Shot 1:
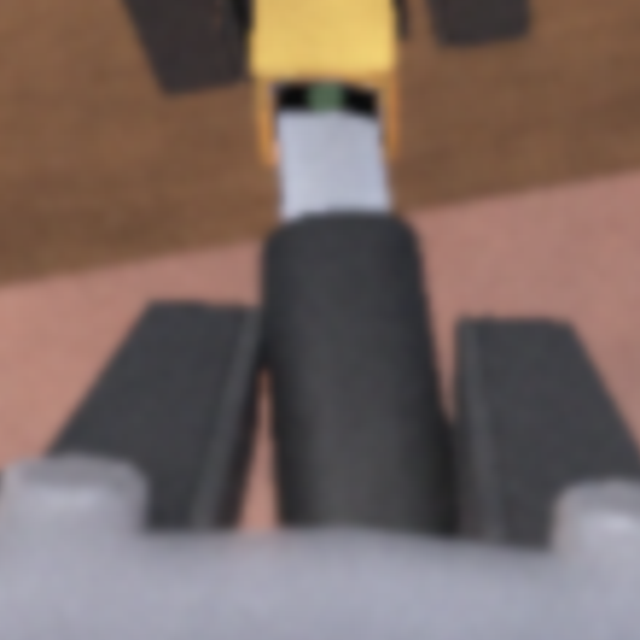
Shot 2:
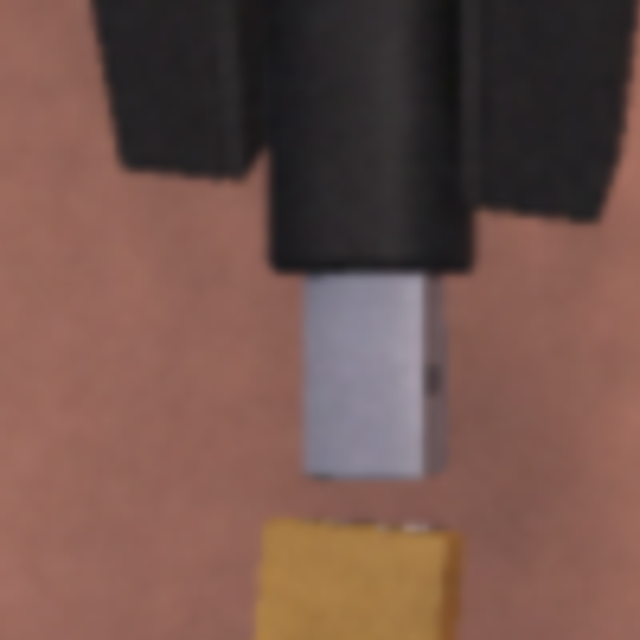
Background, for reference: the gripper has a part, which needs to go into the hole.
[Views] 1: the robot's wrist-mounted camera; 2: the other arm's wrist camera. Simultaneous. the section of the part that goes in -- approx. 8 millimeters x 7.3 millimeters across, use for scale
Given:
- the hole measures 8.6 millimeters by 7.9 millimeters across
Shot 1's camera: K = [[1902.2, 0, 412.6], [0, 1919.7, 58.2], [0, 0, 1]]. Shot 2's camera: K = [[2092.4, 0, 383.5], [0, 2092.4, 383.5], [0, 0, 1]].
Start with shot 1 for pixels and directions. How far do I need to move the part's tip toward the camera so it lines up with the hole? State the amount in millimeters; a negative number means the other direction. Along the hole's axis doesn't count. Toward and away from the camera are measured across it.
0
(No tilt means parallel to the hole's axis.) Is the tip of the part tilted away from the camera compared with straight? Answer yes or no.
yes
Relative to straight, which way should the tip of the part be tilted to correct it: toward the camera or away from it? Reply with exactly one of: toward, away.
toward
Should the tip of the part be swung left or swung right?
It should be swung right.
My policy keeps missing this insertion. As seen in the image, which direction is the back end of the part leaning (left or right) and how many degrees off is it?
Right, 4 degrees
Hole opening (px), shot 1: (327, 119)
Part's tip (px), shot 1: (326, 149)
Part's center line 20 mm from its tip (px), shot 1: (349, 359)
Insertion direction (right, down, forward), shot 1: [-0.04, -0.74, 0.67]
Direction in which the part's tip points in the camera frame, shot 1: [-0.11, -0.68, 0.73]
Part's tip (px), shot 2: (374, 475)
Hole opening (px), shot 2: (369, 524)
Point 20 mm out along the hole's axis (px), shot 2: (396, 190)
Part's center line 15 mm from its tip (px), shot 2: (373, 223)
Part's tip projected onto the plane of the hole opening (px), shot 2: (370, 524)
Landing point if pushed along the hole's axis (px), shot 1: (326, 119)
